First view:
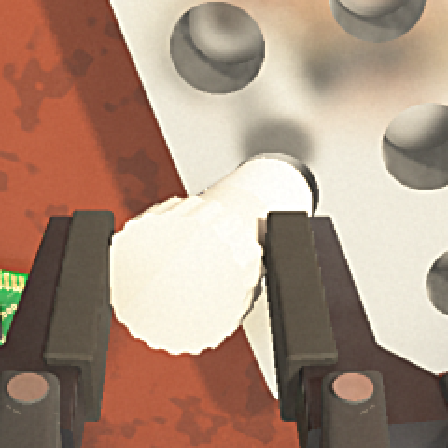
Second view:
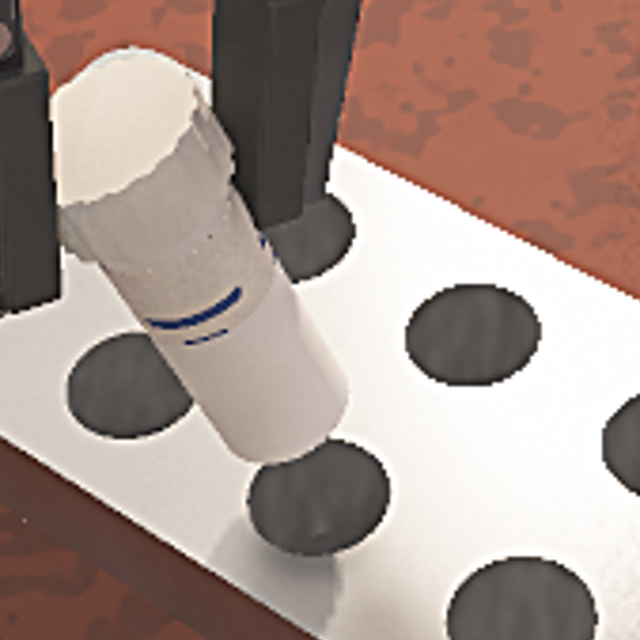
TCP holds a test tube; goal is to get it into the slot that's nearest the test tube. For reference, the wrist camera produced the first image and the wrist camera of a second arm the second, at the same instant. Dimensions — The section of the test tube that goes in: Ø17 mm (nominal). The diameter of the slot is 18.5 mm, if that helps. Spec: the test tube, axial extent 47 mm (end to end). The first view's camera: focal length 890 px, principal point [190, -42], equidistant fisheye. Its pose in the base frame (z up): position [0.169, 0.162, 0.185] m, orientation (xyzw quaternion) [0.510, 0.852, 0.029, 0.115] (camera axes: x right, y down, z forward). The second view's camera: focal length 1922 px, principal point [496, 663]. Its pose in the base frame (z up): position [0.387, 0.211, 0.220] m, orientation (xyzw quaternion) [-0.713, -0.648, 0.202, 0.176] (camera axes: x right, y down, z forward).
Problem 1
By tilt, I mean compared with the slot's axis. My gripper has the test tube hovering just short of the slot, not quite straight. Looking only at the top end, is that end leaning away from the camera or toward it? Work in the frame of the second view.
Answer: Away from the camera.
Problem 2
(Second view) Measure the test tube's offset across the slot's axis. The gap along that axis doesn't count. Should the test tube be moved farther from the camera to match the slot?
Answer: No
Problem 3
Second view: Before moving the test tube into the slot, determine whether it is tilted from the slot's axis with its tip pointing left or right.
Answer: right
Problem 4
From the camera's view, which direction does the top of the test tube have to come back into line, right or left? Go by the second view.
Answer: Right
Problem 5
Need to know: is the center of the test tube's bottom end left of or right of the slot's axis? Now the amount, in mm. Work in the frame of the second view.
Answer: 1 mm left
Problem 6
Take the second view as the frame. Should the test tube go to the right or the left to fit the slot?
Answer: It should go to the right.
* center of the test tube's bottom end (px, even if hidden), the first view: [268, 201]
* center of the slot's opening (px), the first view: [273, 195]
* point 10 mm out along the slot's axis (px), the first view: [268, 217]
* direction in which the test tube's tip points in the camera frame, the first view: [0.36, 0.01, 0.93]
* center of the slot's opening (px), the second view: [319, 495]
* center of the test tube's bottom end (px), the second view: [288, 413]
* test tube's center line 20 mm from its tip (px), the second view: [218, 305]
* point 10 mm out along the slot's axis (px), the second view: [307, 448]
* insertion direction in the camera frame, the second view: [0.06, 0.51, 0.86]
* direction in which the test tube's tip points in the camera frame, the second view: [0.32, 0.52, 0.80]
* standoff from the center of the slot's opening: 12 mm
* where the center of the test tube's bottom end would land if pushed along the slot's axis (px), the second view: [302, 472]
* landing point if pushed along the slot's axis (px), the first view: [274, 175]
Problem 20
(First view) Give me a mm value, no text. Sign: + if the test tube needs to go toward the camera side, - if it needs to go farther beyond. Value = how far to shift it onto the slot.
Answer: -4
